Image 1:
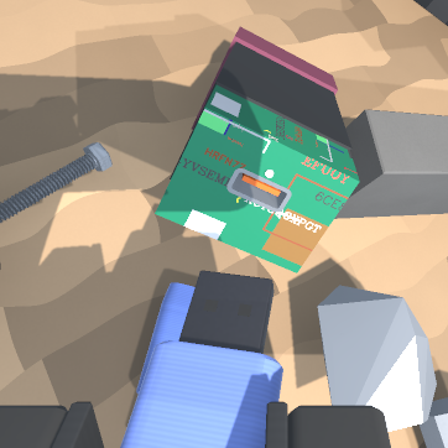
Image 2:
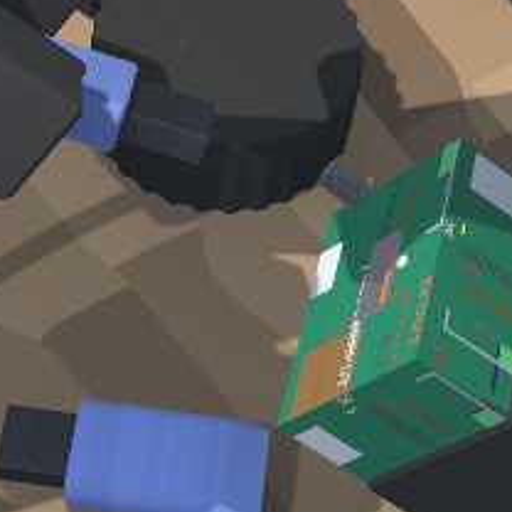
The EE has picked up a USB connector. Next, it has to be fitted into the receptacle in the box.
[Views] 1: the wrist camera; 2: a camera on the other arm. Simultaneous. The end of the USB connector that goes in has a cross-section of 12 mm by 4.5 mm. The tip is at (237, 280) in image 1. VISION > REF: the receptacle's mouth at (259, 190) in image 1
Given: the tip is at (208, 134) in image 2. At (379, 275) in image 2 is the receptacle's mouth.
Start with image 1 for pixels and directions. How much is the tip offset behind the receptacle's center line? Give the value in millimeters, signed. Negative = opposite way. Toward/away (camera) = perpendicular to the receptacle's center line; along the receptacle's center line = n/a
-2.3
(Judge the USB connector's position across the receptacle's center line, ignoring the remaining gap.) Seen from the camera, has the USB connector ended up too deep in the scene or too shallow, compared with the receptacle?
Too shallow
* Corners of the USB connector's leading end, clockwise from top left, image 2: (216, 102), (209, 138), (199, 166), (206, 130)
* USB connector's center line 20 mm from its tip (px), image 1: (204, 417)
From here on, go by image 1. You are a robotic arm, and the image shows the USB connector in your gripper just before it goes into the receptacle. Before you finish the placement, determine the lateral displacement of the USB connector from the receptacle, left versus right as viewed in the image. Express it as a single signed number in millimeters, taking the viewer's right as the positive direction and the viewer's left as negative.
-2.0 mm
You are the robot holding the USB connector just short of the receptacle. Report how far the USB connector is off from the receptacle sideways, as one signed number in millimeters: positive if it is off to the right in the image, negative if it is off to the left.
-2.0 mm
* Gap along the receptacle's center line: 33.7 mm
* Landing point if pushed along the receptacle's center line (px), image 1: (251, 181)
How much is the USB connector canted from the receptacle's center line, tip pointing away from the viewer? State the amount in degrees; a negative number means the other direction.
-22.4
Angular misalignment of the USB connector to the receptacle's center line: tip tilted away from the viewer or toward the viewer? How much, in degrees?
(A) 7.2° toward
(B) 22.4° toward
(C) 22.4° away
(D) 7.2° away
B
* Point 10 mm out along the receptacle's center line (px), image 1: (256, 214)
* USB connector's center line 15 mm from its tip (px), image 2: (104, 101)
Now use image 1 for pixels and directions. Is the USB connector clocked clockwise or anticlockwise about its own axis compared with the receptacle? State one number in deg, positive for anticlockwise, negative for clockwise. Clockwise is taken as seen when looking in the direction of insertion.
27.8
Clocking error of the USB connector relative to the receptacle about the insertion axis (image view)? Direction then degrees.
CCW 27.8 deg
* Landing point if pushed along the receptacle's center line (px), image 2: (390, 257)
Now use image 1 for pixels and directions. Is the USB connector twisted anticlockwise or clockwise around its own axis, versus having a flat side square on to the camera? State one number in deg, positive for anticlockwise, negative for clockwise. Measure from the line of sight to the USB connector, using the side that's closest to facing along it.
12.5
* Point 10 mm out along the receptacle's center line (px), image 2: (327, 240)
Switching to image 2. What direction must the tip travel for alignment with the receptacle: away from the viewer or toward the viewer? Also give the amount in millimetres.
Toward, 0.6 mm
